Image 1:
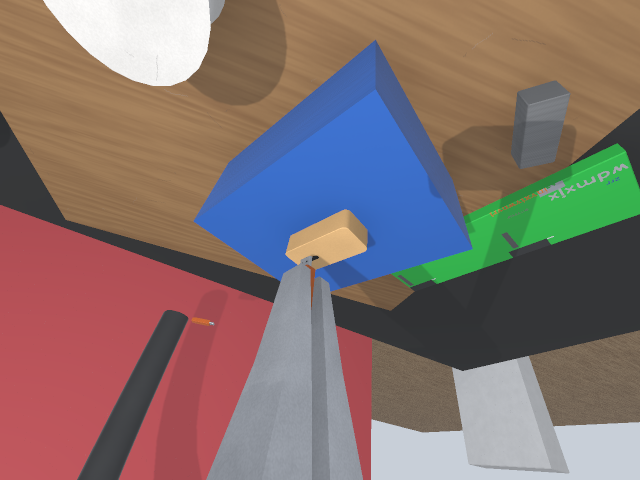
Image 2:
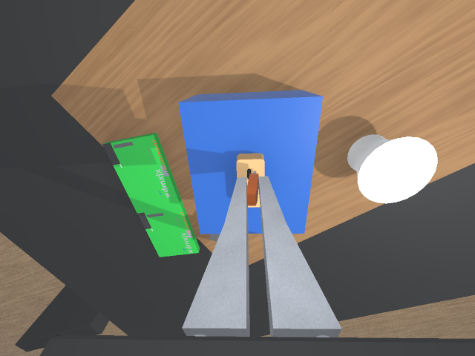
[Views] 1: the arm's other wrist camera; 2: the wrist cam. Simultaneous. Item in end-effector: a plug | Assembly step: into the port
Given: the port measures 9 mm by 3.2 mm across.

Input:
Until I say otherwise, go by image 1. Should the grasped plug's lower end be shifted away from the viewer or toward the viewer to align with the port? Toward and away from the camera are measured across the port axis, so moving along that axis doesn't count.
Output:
Away

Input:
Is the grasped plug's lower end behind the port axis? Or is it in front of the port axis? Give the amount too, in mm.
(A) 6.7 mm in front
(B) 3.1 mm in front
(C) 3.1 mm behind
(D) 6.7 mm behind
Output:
B

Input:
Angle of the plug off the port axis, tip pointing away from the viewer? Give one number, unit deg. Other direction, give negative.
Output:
-4

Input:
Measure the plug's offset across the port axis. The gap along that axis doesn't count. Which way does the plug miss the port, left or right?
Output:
left

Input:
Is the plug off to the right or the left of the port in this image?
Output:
The left

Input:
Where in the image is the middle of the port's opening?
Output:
(312, 258)

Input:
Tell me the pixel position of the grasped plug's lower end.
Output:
(306, 258)

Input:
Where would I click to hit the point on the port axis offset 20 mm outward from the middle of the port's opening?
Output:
(306, 288)

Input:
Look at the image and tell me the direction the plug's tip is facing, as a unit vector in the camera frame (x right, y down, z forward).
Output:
[0.08, -0.81, 0.58]

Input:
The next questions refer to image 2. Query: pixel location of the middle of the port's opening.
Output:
(249, 173)

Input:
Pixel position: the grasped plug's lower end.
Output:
(255, 175)

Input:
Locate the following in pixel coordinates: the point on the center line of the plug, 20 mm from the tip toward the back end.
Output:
(253, 187)

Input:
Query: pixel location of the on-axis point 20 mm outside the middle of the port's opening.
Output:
(249, 186)

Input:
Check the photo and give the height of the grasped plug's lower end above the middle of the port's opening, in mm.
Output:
2.9

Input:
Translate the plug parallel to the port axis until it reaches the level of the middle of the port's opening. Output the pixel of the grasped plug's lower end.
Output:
(254, 173)

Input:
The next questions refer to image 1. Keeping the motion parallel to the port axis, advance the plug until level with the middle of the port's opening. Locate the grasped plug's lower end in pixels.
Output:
(307, 254)

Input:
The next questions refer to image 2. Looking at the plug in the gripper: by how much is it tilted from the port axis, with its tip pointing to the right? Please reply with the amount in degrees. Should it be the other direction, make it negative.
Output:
6

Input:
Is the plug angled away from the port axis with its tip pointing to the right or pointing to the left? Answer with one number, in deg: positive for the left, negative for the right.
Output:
-6
